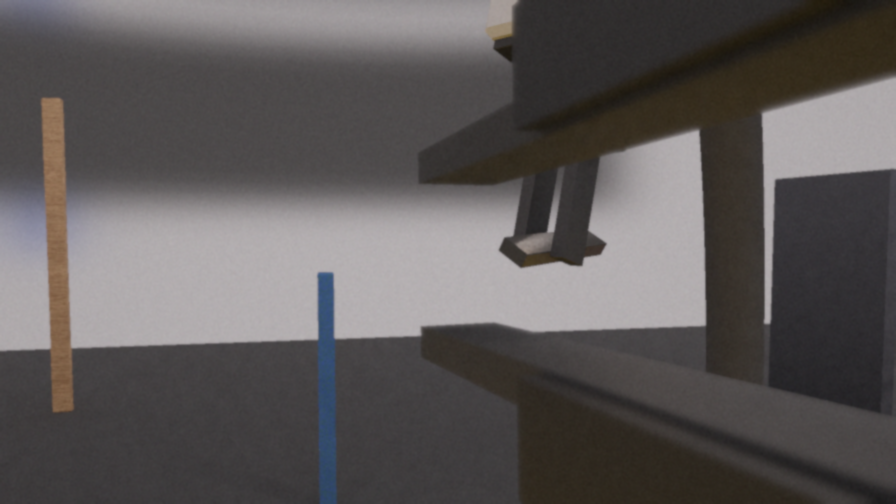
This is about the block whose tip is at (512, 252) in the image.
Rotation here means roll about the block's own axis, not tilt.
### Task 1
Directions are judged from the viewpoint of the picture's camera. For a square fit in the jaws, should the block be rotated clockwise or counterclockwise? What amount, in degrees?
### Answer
31 degrees counterclockwise
